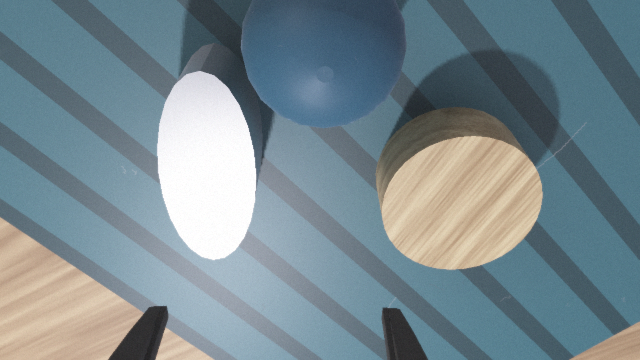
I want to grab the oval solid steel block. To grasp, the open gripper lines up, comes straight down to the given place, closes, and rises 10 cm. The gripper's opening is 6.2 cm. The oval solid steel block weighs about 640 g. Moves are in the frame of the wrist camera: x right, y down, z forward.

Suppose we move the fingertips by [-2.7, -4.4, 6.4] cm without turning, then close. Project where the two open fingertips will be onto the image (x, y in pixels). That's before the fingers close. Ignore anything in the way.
[145, 165] and [298, 167]

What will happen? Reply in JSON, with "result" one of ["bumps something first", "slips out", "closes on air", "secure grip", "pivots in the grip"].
{"result": "secure grip"}

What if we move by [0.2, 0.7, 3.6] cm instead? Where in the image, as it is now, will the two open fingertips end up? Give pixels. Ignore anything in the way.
[202, 307] and [377, 308]
